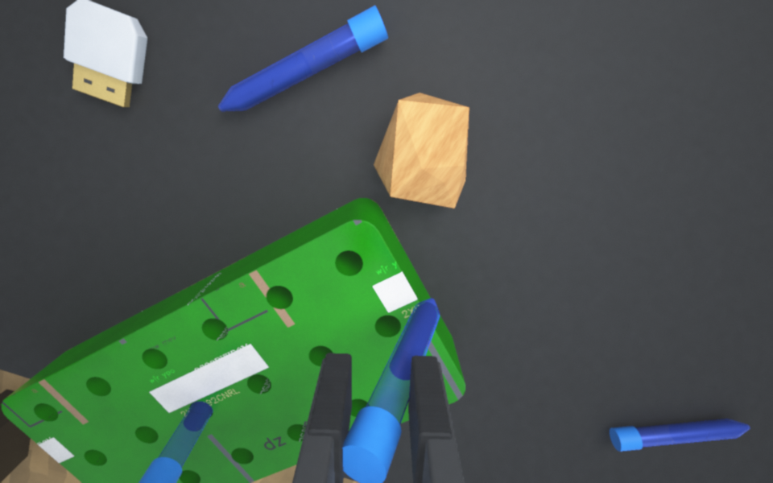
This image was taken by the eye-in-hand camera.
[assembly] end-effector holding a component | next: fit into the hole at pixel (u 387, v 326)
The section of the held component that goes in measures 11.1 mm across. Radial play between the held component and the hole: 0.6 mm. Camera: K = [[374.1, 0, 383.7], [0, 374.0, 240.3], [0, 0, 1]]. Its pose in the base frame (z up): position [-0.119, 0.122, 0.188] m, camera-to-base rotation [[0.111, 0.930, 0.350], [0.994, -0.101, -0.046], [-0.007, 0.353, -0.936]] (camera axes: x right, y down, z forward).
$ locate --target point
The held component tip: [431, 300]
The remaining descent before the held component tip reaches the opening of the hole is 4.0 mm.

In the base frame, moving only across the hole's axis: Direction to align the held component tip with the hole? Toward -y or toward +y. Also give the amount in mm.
-y, 21.0 mm
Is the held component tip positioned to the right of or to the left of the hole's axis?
right
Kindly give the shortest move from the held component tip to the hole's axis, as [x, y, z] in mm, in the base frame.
[13.7, -21.0, 0.0]
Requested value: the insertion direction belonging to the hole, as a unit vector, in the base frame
[0.00, 0.00, -1.00]
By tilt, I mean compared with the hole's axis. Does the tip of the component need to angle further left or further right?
Further left
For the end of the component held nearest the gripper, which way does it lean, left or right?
left
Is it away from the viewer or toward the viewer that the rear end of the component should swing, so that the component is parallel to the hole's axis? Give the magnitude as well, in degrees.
0°
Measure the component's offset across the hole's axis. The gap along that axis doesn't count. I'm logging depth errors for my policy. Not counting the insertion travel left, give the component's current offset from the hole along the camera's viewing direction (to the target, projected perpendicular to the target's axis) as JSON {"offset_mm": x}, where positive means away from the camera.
{"offset_mm": -13.6}
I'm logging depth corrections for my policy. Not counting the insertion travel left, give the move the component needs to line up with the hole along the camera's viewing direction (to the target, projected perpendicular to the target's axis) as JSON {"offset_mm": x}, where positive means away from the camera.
{"offset_mm": 13.6}
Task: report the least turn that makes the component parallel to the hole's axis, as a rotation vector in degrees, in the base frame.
[-19, 0, 0]
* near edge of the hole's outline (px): [386, 315]
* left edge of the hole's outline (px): [374, 327]
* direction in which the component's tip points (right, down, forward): [0.33, -0.37, 0.87]
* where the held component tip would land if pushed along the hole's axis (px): [430, 296]
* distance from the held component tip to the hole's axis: 25.1 mm
